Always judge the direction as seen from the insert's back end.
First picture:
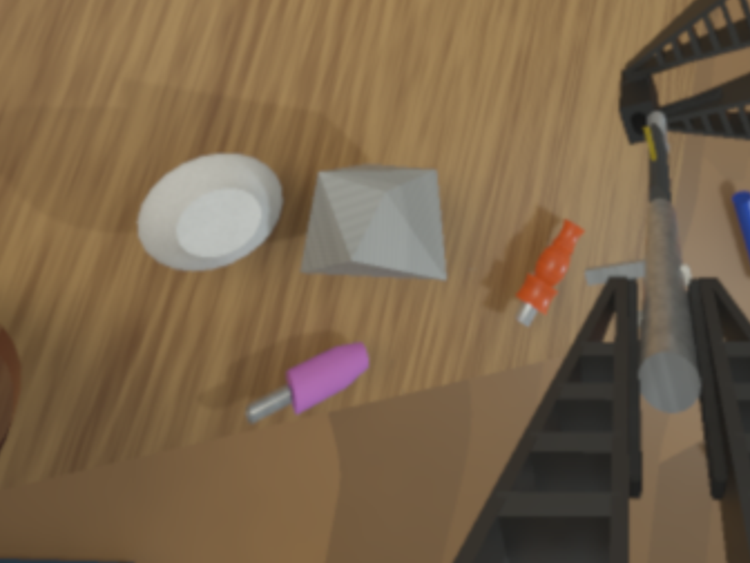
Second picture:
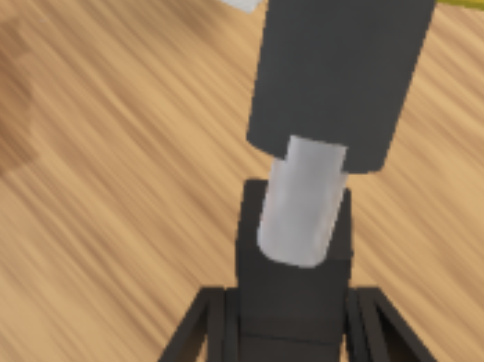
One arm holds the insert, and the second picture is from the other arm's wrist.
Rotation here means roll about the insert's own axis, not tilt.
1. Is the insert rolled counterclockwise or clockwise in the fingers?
counterclockwise
